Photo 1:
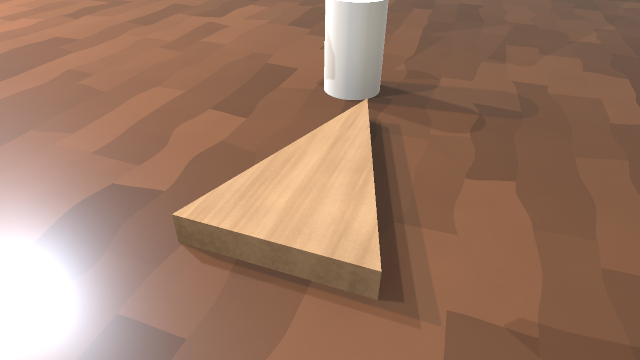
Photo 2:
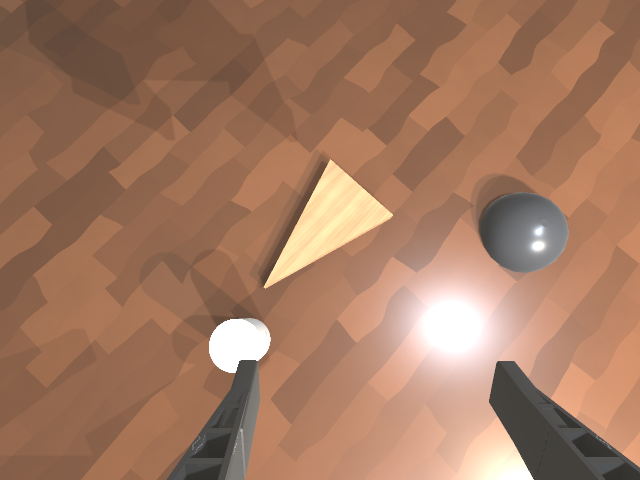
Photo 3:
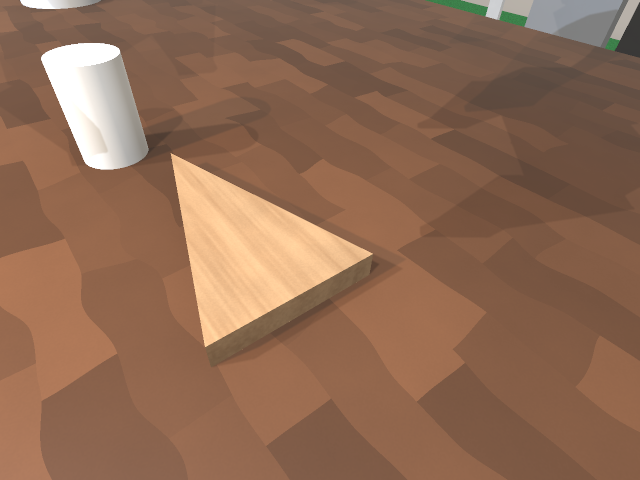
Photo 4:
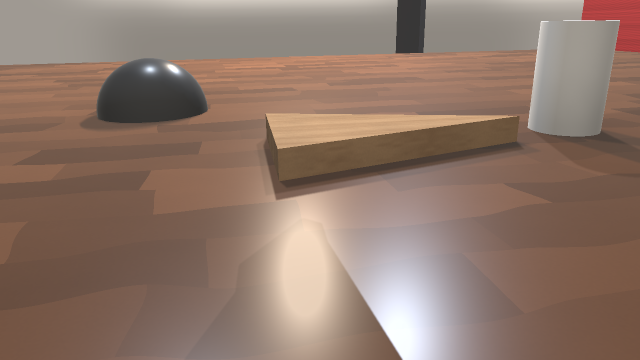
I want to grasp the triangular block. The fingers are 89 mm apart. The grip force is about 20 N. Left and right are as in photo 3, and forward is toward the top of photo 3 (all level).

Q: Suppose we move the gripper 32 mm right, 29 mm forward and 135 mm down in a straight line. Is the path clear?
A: No
